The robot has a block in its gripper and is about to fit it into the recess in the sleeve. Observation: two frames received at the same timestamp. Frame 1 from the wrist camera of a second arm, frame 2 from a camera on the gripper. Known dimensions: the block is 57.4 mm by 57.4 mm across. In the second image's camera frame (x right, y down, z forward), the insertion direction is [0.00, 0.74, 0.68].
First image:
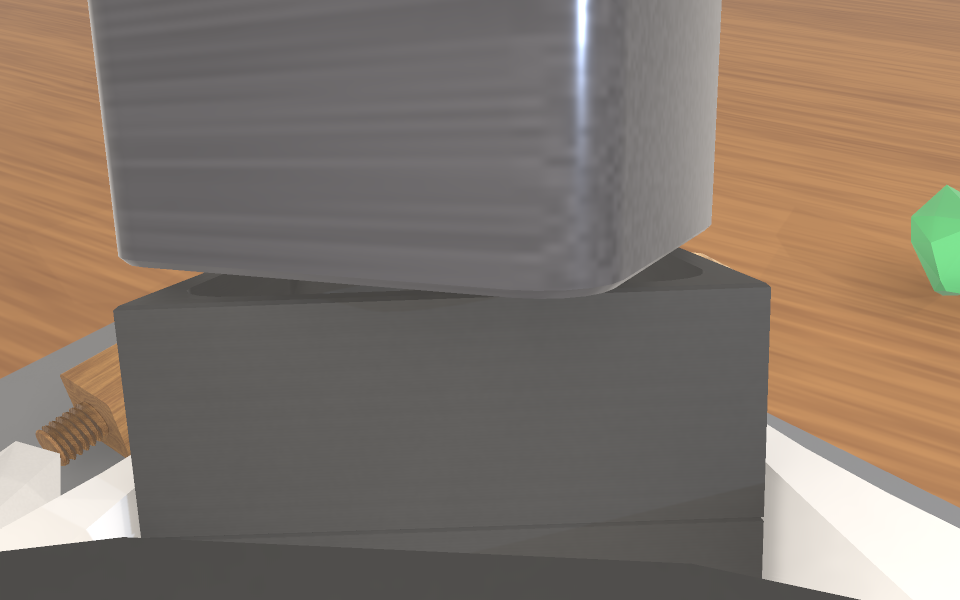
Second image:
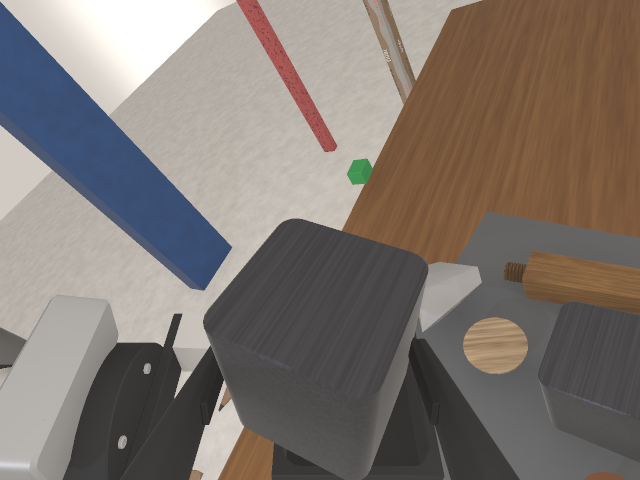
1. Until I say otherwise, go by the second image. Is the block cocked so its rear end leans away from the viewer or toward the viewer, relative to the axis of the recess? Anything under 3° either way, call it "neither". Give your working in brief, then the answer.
Leading end at [325, 389]
50 mm back along its center line: [322, 321]
If it were straight, that would be at [327, 319]
The difference has a component of 2.6 px toward the viewer
At about 2.35 px/mm, that's 2.6 / 2.35 = 1.1 mm
Its rear end leans asin(1.1 / 50) = 1° that way, so its leading end points away from the viewer
Final answer: neither

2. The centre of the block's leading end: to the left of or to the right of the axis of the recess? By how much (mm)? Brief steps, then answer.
Leading end at [325, 389], recess at [353, 393]
Gap along the axis ≈ 3.2 mm
Pushed straight in, it lands at [325, 393]
Its miss has a component of 27.1 px to the left
Scale that way ≈ 2.31 px/mm
Offset = 27.1 / 2.31 = 11.7 mm
Final answer: 11.7 mm left

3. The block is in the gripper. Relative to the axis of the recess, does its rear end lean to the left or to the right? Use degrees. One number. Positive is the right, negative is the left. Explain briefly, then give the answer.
Leading end at [325, 389]
50 mm back along its center line: [322, 321]
If it were straight, that would be at [327, 319]
The difference has a component of 4.9 px to the left
At about 2.87 px/mm, that's 4.9 / 2.87 = 1.7 mm
Its rear end leans asin(1.7 / 50) = 2° that way, so its leading end points to the right
Final answer: -2

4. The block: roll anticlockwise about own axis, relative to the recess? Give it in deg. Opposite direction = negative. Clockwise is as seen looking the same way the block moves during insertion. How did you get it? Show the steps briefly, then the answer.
Across its leading end, its midline runs from [270, 364] to [387, 417]
Matched to the recess, that would run from [261, 390] to [390, 388]
So it's rolled about 26° clockwise
Final answer: -26

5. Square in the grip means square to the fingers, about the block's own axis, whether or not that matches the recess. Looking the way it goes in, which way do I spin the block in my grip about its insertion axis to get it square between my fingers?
Counterclockwise
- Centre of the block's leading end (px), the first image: [446, 242]
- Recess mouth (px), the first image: [452, 256]
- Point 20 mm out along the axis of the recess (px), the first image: [446, 111]
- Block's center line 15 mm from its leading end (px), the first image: [443, 119]
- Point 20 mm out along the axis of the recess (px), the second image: [355, 369]
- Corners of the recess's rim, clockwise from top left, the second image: [289, 336], [409, 337], [433, 466], [281, 466]
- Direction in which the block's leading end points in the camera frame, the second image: [0.03, 0.72, 0.69]
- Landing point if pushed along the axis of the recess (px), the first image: [447, 267]

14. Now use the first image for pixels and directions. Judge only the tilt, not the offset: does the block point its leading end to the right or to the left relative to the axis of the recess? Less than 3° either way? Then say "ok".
ok

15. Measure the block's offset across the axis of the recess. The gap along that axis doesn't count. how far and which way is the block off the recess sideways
0.7 mm left
